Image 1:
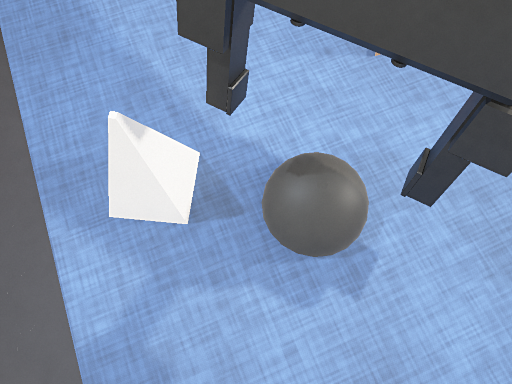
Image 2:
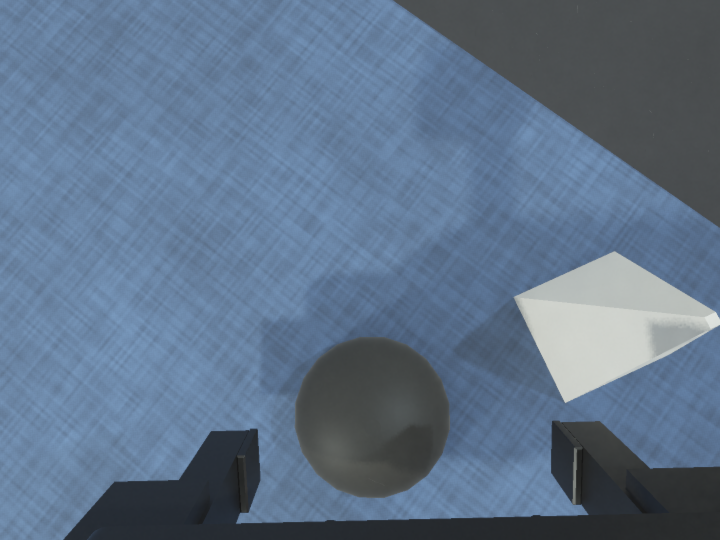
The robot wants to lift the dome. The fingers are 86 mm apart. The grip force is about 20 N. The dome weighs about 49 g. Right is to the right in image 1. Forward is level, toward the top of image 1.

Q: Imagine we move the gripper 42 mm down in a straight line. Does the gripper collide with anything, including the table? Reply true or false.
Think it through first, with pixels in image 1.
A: Path of the gripper's tip: [317, 143] to [307, 178]
Height above the table: 76 mm to 33 mm
Nothing is in the way.
Answer: false
